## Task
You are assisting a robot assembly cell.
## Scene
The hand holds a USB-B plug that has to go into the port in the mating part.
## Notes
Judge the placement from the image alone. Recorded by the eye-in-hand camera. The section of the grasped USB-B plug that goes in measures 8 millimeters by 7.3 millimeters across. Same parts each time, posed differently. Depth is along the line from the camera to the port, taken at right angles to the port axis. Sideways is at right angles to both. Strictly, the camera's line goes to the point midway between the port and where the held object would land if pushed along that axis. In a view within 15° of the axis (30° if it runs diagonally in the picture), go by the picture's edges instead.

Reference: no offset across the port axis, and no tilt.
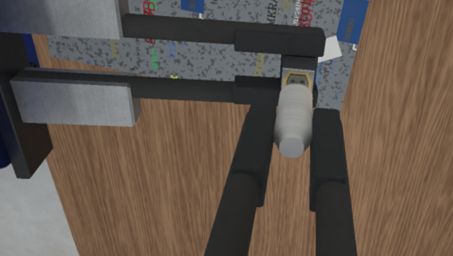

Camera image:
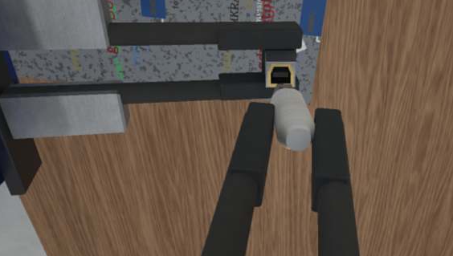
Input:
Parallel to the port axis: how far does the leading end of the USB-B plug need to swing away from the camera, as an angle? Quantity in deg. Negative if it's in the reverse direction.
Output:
-8
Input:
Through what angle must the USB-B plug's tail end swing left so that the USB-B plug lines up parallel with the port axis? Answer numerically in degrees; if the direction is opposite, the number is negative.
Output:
3
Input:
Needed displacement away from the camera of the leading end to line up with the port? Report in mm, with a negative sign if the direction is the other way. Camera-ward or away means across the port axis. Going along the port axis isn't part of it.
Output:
-1.9
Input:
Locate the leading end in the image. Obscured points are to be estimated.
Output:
[283, 92]

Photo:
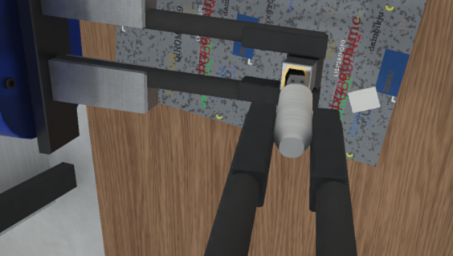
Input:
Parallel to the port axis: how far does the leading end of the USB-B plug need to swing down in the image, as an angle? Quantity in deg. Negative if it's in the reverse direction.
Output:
11
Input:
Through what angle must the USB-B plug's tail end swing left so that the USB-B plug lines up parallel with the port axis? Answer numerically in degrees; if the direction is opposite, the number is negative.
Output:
10
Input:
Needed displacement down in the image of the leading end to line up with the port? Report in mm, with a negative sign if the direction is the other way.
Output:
-0.6
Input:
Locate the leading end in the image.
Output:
[297, 83]

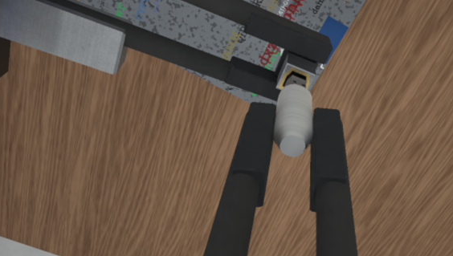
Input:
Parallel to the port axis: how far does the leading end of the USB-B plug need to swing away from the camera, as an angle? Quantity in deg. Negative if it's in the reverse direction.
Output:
0
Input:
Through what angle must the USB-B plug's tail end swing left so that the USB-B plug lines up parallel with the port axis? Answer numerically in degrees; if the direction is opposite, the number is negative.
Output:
0
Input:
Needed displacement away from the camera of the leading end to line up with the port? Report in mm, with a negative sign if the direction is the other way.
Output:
0.1
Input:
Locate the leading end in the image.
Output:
[295, 85]

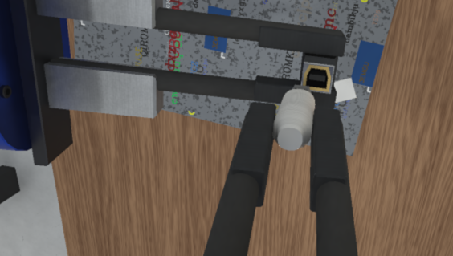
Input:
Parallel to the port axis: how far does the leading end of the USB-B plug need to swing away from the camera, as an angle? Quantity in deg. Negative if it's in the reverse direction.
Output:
0
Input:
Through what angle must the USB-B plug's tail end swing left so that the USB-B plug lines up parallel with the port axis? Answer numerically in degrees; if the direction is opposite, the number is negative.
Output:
0
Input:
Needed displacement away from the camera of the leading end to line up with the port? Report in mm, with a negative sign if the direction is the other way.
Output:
-6.1
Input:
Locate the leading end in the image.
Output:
[301, 94]

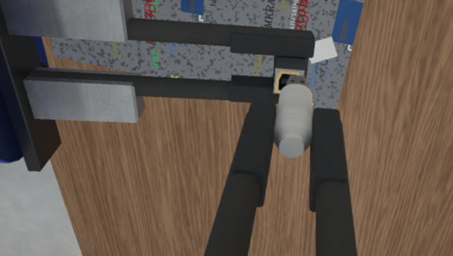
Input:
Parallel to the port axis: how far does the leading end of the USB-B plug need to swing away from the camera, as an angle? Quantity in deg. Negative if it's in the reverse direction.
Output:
0
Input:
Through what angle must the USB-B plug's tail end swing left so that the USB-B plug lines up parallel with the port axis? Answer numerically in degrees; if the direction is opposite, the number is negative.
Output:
0
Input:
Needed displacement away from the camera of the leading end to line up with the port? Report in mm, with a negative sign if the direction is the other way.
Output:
5.3
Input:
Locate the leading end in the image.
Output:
[297, 83]

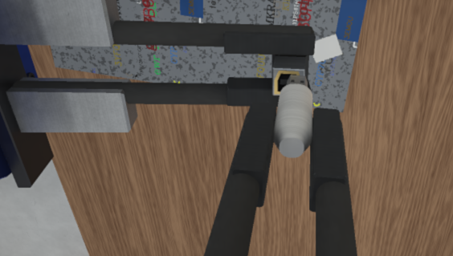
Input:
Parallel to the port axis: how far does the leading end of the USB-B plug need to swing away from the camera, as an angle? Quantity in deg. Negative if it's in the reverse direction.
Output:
0
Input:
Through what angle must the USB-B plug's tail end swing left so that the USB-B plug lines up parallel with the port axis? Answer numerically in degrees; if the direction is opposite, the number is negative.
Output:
0
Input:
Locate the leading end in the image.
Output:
[297, 83]

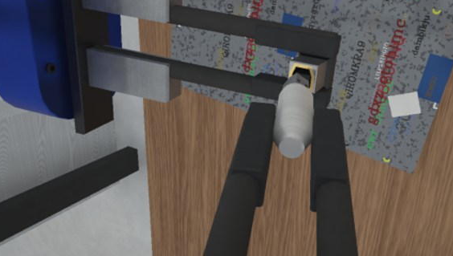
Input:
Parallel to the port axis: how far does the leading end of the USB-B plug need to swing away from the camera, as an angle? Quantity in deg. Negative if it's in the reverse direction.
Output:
-10
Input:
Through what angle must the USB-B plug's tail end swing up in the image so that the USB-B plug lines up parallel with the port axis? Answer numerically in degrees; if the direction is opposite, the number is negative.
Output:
20
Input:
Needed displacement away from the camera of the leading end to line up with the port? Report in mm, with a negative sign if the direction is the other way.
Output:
1.1
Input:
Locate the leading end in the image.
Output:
[297, 83]
